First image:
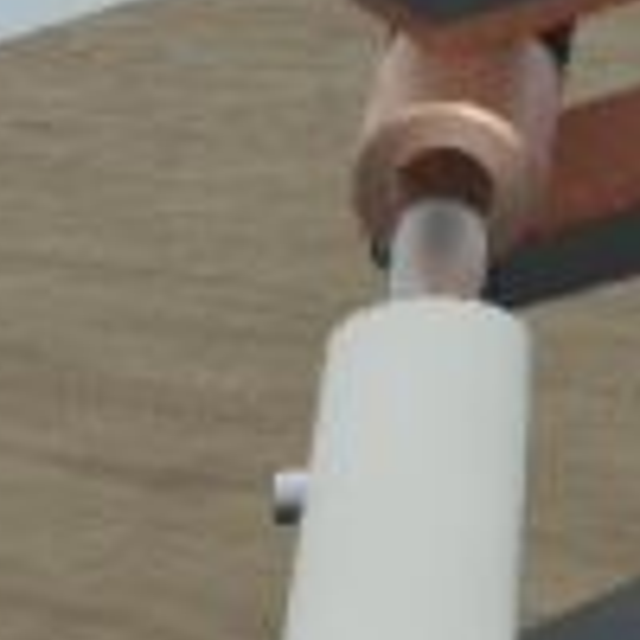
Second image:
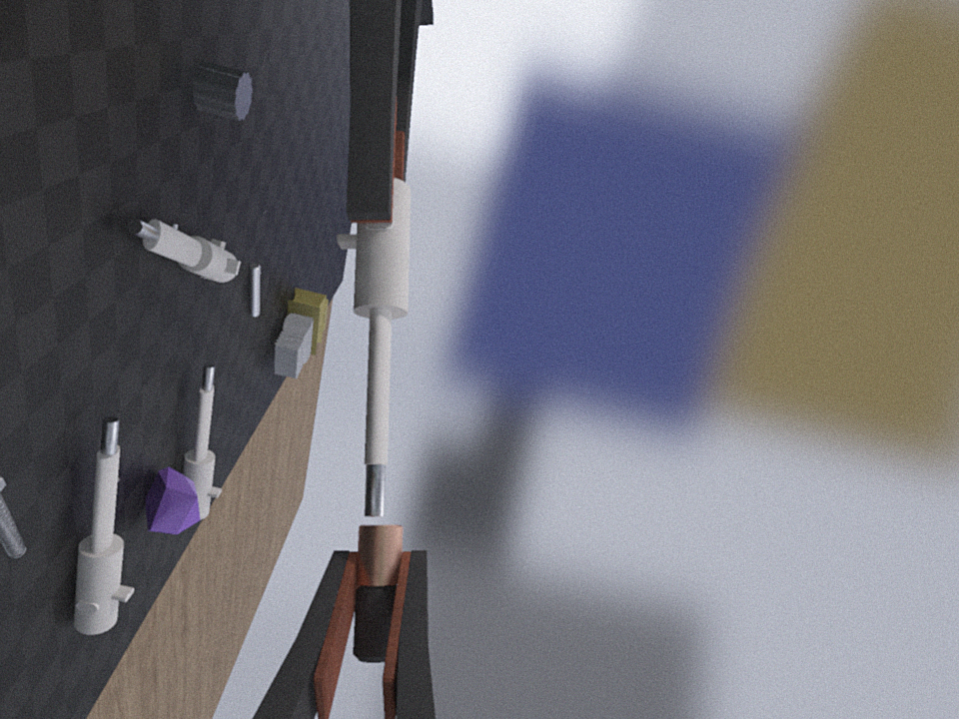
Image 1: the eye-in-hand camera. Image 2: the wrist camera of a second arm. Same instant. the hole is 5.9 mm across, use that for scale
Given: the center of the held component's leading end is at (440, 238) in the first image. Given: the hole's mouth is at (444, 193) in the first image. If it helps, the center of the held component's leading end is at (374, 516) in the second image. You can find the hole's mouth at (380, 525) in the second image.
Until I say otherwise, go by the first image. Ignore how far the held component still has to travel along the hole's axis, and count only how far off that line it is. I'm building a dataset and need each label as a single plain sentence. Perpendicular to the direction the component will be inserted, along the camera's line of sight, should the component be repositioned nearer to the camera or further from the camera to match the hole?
It should be repositioned nearer to the camera.

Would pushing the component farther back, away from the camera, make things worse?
Yes

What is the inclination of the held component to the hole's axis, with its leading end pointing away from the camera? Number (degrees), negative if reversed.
+1.0

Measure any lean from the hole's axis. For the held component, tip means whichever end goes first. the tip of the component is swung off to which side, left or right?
left

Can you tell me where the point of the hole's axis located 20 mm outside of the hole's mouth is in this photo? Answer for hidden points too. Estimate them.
(404, 357)

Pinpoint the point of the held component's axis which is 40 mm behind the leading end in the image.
(403, 605)

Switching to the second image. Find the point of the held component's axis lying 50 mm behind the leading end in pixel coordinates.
(380, 328)

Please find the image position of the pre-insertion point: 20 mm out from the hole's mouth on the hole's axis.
(383, 446)

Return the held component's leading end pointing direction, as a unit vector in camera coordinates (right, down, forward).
[0.00, 0.98, -0.21]

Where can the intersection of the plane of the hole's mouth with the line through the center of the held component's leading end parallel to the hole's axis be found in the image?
(373, 525)

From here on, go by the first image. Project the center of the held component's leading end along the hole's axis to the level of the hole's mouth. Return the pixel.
(444, 222)
